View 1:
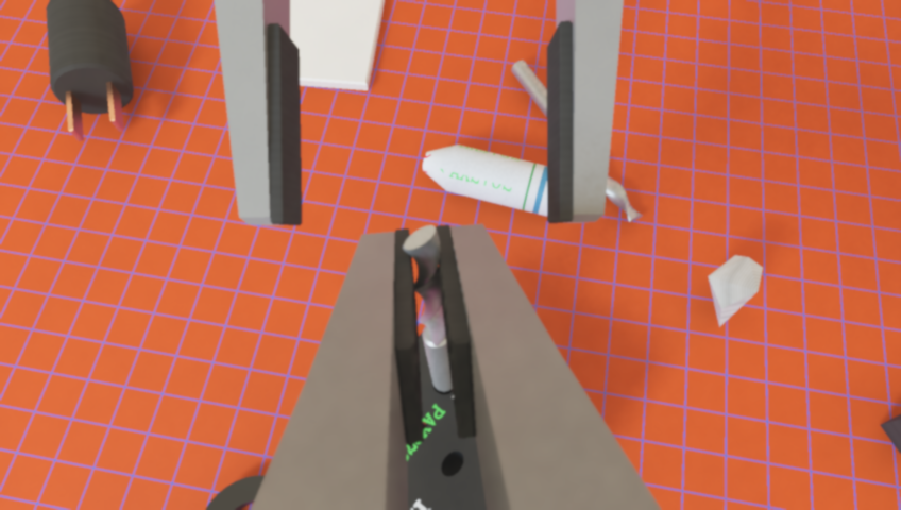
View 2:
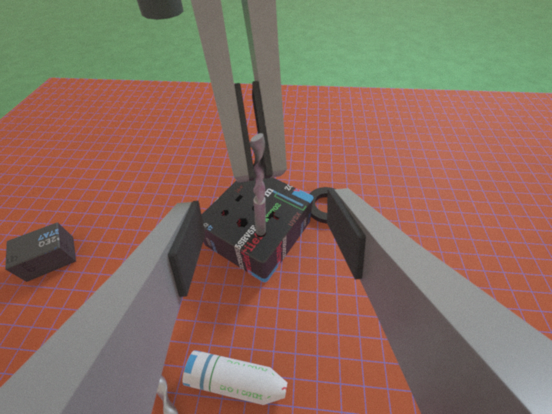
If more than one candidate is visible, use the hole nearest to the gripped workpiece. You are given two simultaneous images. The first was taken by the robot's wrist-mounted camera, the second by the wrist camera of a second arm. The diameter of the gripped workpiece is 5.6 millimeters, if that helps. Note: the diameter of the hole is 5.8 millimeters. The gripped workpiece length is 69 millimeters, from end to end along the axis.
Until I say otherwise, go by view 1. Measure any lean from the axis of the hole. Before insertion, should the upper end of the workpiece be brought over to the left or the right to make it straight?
right
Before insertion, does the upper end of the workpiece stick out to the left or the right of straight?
left
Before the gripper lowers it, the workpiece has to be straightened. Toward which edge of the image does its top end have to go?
Right
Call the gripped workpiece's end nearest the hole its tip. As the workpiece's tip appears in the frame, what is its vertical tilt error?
Tip tilted down
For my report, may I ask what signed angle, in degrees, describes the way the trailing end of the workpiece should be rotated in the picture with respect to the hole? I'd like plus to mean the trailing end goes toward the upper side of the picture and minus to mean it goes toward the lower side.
-4°
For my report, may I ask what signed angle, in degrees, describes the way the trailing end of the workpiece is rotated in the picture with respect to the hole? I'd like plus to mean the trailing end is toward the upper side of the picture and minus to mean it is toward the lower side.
+4°
